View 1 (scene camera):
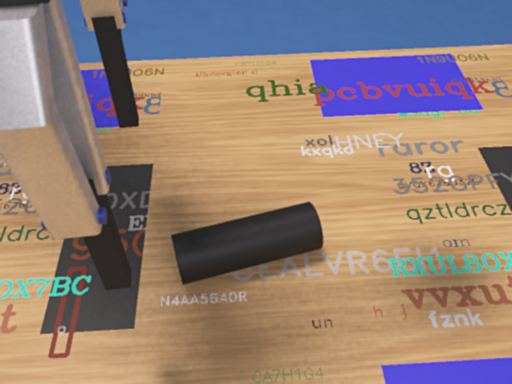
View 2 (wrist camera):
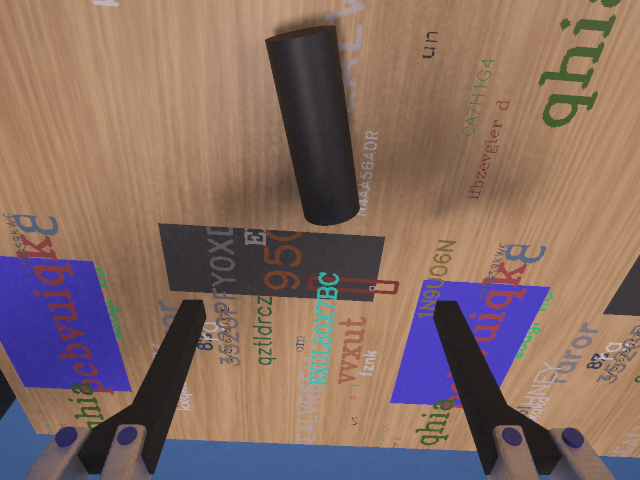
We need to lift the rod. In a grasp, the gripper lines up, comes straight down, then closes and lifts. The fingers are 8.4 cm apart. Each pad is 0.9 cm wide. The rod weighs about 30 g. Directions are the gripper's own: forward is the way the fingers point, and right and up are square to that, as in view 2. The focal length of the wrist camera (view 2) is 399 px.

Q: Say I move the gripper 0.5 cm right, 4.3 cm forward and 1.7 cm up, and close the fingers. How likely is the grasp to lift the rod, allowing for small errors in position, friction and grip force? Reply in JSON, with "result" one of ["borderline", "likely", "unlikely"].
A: {"result": "likely"}

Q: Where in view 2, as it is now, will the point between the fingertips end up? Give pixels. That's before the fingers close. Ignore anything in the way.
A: (330, 210)
